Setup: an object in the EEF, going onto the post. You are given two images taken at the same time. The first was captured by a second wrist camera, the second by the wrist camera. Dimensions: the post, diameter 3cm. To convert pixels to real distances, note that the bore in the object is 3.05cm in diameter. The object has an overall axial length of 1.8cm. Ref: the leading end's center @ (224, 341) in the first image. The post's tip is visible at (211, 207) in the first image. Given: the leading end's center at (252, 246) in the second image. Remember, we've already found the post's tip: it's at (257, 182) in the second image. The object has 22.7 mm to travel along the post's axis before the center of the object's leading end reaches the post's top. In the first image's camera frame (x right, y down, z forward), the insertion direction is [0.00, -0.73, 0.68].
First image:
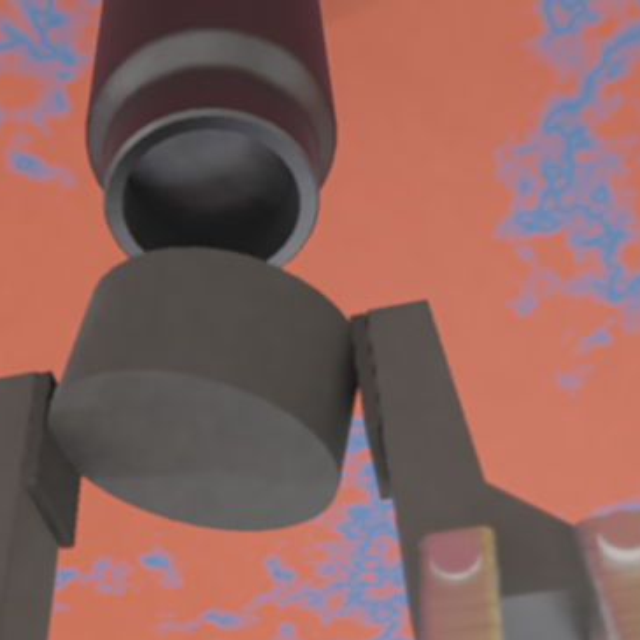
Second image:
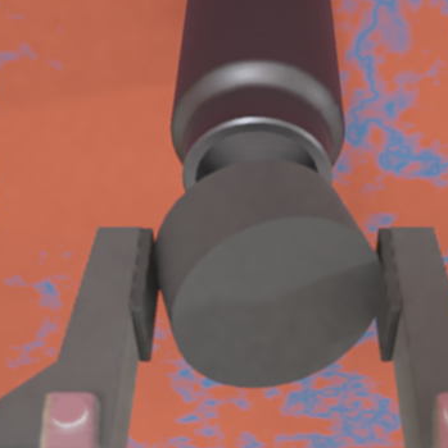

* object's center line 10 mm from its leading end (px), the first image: (206, 406)
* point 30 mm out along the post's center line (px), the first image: (211, 359)
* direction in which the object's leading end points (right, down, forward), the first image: [0.23, -0.83, 0.51]
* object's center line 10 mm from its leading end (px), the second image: (267, 280)
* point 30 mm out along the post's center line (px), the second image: (256, 292)
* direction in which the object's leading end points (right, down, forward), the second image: [-0.27, -0.61, 0.75]
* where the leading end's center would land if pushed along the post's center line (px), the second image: (253, 165)
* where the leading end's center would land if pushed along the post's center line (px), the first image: (222, 230)

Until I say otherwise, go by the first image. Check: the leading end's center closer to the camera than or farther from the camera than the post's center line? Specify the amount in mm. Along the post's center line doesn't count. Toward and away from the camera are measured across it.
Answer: 3.9 mm farther

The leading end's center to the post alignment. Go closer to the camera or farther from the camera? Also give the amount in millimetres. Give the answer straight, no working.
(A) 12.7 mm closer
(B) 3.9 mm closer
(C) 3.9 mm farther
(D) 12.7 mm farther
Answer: B

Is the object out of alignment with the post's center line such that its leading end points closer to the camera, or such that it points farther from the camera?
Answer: closer

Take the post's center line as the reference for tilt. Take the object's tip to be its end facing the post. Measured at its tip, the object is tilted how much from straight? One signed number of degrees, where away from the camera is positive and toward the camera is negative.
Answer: -11°

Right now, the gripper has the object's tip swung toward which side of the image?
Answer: Right

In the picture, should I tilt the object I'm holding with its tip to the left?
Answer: Yes

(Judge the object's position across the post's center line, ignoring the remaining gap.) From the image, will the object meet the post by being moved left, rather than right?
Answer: Yes
